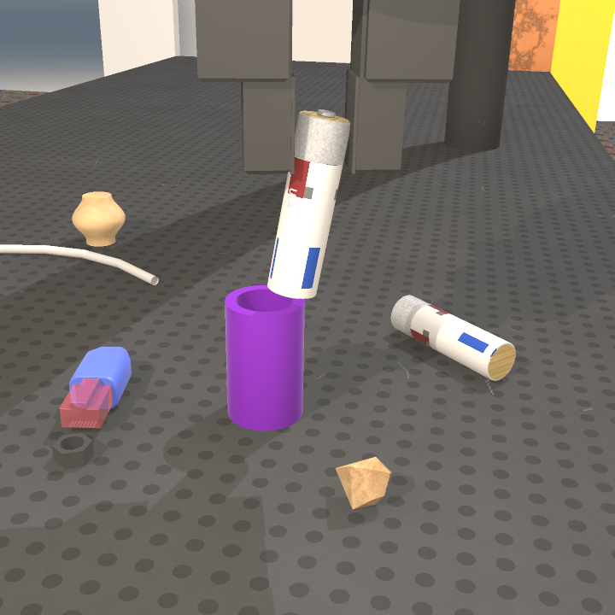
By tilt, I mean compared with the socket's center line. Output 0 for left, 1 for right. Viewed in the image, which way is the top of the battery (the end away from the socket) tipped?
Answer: 1

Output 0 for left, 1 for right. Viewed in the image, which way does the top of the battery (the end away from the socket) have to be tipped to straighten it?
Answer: 0

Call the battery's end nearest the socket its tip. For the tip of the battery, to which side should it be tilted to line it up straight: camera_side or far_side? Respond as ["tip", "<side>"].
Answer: ["tip", "far_side"]

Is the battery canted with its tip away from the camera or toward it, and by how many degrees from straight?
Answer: Tip toward the camera, 3°

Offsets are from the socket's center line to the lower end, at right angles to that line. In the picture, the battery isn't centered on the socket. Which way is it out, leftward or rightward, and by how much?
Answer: Rightward, 8 mm

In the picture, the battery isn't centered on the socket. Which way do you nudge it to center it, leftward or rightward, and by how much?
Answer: Leftward, 8 mm

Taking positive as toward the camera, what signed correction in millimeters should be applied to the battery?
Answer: -7 mm

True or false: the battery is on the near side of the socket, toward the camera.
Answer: True
